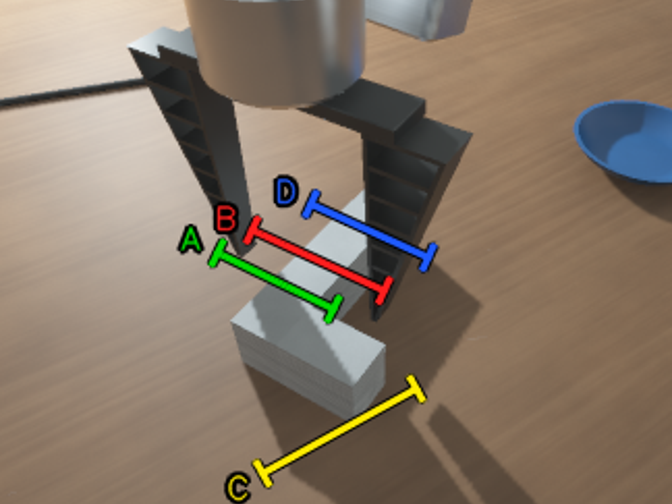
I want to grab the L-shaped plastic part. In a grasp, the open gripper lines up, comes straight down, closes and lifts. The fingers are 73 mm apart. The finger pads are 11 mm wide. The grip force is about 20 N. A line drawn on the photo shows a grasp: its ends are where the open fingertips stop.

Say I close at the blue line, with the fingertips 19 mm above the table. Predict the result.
It's held firmly, and lifts cleanly.
